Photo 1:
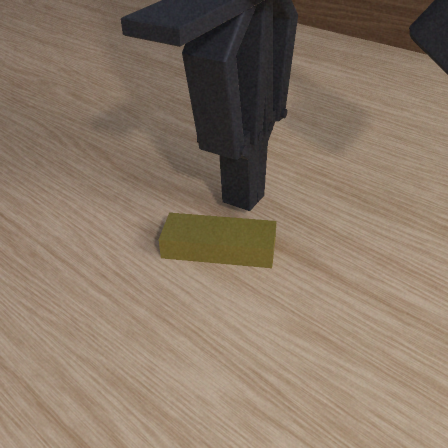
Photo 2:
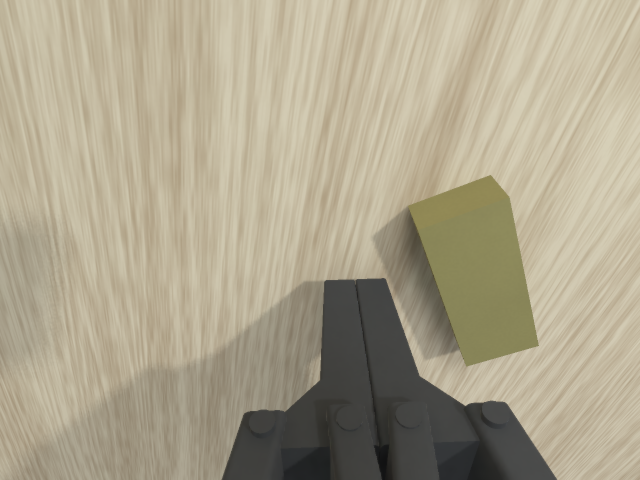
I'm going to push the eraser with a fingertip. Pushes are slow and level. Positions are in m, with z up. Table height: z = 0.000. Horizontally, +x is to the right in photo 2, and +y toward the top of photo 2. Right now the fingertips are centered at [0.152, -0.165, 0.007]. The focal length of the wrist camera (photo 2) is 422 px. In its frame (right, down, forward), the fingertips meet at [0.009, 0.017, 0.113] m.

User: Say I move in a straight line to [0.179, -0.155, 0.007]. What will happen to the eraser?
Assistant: It slides, and turns clockwise by about 20° (seen from above).

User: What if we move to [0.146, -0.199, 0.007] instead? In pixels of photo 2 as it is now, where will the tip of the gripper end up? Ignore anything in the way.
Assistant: [331, 381]
